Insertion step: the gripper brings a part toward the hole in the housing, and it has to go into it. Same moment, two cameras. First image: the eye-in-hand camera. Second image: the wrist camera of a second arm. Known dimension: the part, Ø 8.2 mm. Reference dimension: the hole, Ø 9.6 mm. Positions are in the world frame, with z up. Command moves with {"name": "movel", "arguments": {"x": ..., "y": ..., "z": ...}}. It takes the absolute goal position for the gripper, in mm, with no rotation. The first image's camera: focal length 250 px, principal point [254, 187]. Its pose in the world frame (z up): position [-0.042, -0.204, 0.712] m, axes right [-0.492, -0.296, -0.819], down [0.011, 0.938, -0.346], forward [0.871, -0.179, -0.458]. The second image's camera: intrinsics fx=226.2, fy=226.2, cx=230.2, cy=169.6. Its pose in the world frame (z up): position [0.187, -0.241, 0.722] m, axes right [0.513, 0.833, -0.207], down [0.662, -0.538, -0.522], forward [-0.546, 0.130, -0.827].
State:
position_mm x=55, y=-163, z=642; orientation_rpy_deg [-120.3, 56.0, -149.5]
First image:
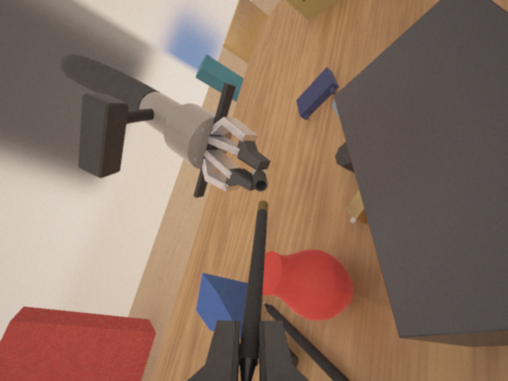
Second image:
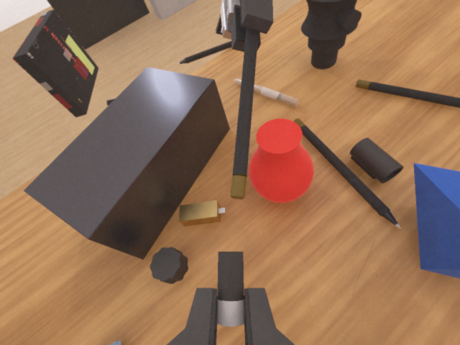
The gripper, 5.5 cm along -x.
{"name": "movel", "arguments": {"x": 0, "y": -163, "z": 642}}
